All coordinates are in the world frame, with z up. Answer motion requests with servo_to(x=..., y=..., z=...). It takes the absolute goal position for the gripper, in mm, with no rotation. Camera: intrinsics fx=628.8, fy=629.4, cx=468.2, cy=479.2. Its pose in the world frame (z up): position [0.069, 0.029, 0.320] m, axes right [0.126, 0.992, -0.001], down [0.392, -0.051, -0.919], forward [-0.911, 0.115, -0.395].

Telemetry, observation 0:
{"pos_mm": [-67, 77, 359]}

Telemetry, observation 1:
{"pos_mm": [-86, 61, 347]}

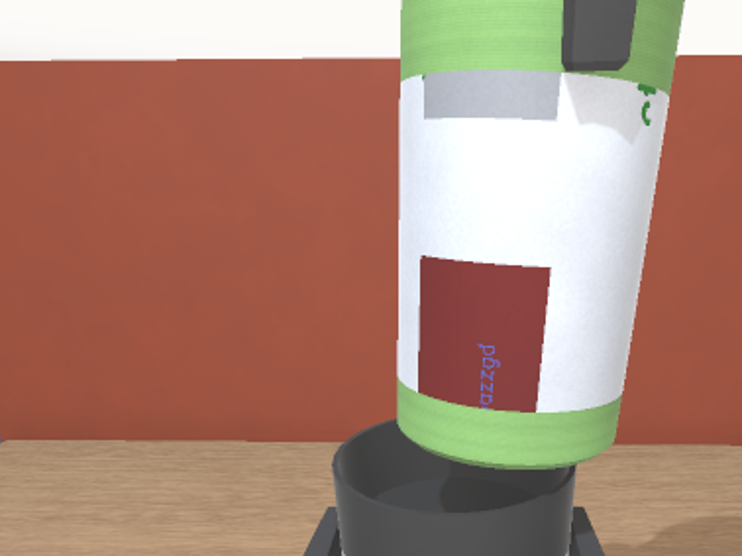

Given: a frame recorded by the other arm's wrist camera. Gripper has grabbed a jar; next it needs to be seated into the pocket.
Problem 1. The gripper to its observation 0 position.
servo_to(x=-67, y=77, z=359)
